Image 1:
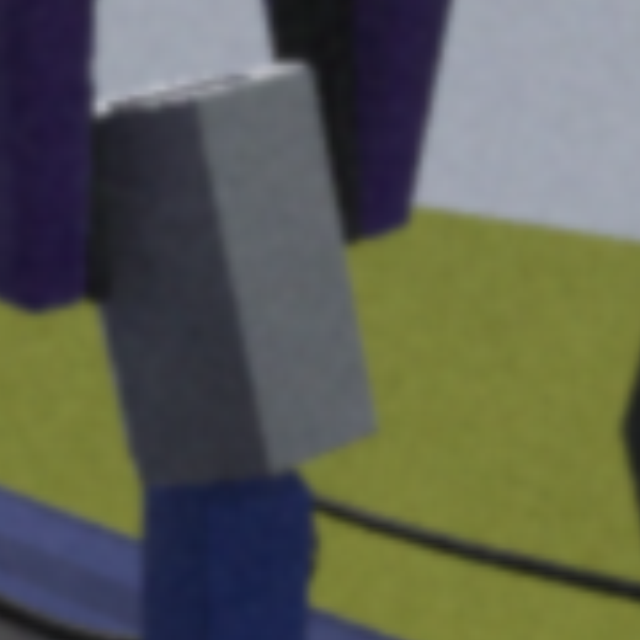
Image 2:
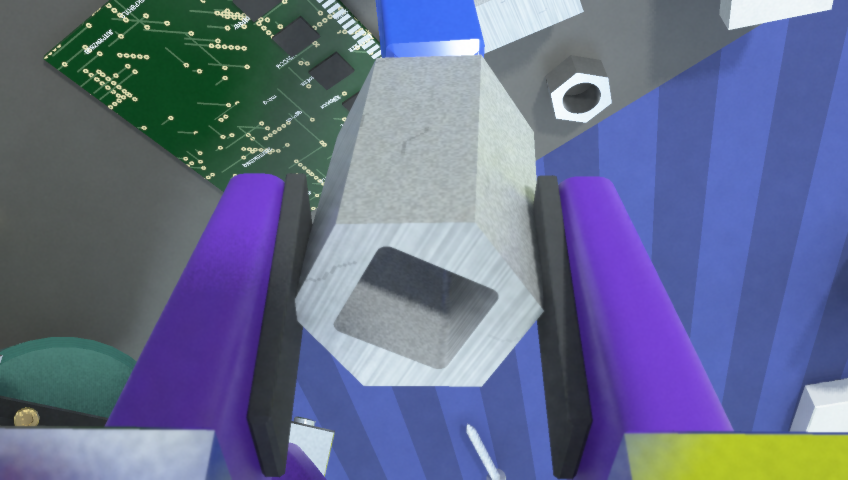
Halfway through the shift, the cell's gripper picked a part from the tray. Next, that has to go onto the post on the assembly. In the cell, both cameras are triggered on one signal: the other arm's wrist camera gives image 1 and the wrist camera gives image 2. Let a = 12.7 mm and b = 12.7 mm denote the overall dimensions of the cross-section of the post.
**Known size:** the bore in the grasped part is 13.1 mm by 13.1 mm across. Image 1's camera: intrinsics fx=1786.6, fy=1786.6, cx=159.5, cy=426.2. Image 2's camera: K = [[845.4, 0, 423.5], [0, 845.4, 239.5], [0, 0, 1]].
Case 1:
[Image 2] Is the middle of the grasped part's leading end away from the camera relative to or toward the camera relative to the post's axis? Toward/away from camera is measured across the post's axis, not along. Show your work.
Image 2: leading end at (434, 133), post at (436, 90)
Image 1: leading end at (249, 444), post at (226, 464)
Let g be the gap along the axis, d the offset away from image 2's camera, and s the offset to the right in image 2
s ≈ -1.1 mm
In image 2 it looks 5.5 mm out along the axis: 0.61 g + 0.79 d + 0.01 s = 5.5
In image 1 it looks 2.0 mm out along the axis: 0.96 g - 0.22 d + 0.2 s = 2.0
Solving: g = 3.3 mm, d = 4.4 mm
=> Away

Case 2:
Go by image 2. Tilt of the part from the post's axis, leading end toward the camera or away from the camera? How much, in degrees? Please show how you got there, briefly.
If it were straight, the part would be seen about 41° from end-on
It's seen about 32° from end-on
Its back end leans 41 - 32 = 9° toward the camera, so its leading end points away from the camera
=> 9° away

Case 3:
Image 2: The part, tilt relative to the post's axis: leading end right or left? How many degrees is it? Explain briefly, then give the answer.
Leading end at (434, 133)
30 mm back along its center line: (417, 285)
If it were straight, that would be at (463, 312)
The difference has a component of 40.1 px left
At about 9.4 px/mm, that's 40.1 / 9.4 = 4.3 mm
Its back end leans asin(4.3 / 30) = 8° that way, so its leading end points right
=> 8° right

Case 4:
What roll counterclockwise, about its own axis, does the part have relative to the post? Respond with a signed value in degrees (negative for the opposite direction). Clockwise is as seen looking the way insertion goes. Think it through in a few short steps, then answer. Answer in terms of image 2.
Across its leading end, its midline runs from (356, 97) to (509, 167)
Matched to the post, that would run from (349, 129) to (520, 136)
So it's rolled about 26° clockwise
=> -26

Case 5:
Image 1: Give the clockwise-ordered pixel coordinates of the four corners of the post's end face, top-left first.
(152, 459), (240, 444), (302, 470), (211, 487)

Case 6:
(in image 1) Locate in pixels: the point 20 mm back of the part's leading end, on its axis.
(207, 240)

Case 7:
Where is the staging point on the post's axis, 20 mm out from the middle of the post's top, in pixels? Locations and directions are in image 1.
(231, 263)

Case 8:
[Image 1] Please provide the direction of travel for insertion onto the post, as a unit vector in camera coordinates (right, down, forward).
[-0.01, 0.96, 0.27]

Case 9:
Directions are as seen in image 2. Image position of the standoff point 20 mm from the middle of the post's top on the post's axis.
(454, 196)

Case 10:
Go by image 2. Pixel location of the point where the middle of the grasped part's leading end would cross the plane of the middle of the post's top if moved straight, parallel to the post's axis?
(431, 117)

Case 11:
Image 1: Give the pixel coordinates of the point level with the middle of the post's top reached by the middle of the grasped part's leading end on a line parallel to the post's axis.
(248, 477)
